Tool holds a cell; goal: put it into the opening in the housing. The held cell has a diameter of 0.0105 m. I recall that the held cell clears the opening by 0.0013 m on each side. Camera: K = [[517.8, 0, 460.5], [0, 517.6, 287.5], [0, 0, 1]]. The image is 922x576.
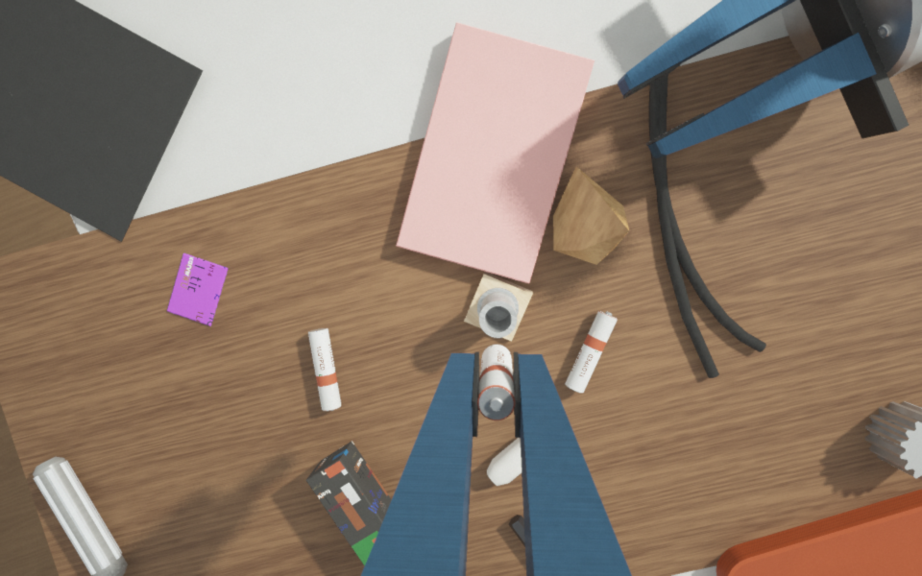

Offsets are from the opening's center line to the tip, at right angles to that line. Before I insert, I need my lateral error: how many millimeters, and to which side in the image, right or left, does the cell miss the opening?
0.8 mm, left
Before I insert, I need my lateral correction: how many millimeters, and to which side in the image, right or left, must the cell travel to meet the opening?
0.8 mm, right
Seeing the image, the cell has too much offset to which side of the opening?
The left
